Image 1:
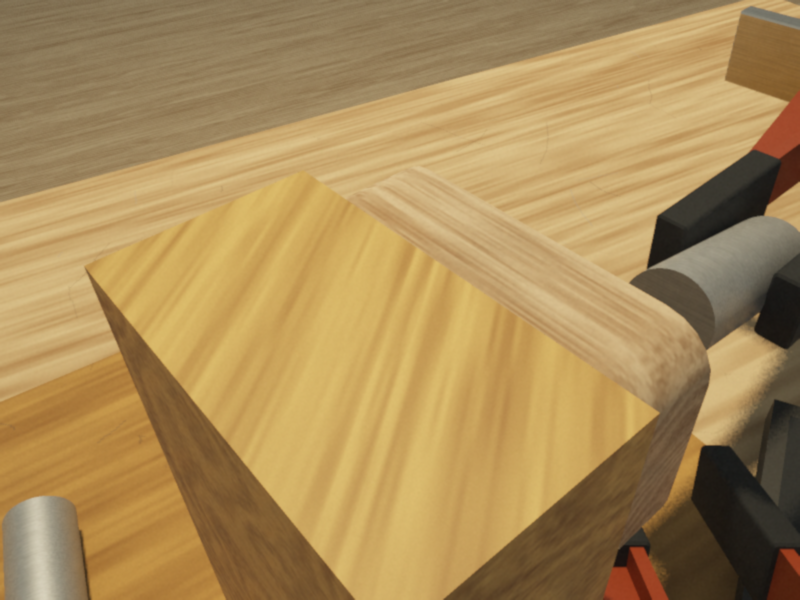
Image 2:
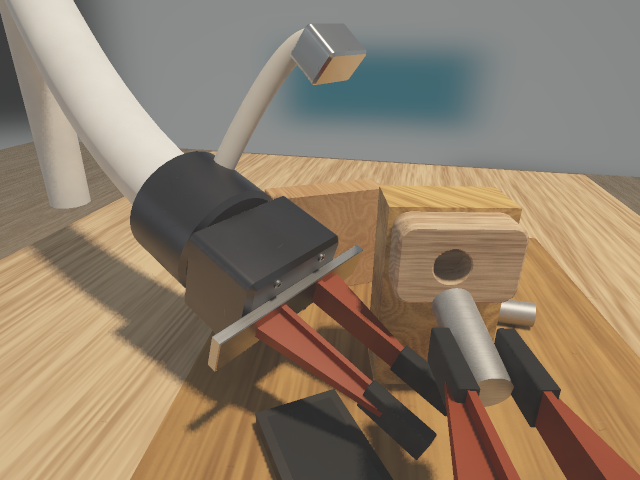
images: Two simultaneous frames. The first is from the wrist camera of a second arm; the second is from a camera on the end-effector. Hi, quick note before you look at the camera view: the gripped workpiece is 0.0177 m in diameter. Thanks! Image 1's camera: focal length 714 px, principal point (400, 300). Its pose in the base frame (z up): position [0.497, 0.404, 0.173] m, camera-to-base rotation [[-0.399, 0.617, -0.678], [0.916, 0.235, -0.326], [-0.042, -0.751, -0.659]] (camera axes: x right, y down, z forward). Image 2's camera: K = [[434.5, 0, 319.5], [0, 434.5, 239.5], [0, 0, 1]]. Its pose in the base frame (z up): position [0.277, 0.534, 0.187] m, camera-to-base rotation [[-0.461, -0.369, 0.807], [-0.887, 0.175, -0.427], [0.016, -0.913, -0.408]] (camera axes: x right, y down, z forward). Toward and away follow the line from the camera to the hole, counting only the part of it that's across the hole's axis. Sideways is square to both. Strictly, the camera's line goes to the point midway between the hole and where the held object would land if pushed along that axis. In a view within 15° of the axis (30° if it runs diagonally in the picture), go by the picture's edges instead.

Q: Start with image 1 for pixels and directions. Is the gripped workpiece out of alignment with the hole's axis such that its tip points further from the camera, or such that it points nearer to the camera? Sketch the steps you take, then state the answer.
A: Tip at (665, 316)
30 mm back along its center line: (737, 273)
If it were straight, that would be at (756, 246)
The difference has a component of 28.7 px further from the camera
At about 4.17 px/mm, that's 28.7 / 4.17 = 6.9 mm
Its back end leans asin(6.9 / 30) = 13° that way, so its tip points nearer to the camera
Answer: Nearer

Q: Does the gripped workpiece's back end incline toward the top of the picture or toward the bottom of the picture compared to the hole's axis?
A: Down
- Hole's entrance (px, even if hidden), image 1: (545, 341)
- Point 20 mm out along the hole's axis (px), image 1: (622, 288)
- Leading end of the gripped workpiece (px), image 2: (451, 302)
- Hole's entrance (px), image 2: (452, 267)
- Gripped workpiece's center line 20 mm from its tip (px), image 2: (466, 339)
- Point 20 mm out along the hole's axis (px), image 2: (465, 288)
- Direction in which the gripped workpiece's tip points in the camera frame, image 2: [-0.06, -0.61, 0.79]
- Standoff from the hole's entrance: 24.4 mm
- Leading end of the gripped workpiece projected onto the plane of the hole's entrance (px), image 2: (437, 275)
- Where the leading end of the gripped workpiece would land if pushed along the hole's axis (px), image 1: (575, 384)

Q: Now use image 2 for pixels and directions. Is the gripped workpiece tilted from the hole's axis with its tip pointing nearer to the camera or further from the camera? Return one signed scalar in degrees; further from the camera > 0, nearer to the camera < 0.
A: -13

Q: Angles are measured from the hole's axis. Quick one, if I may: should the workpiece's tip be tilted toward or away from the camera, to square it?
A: Away
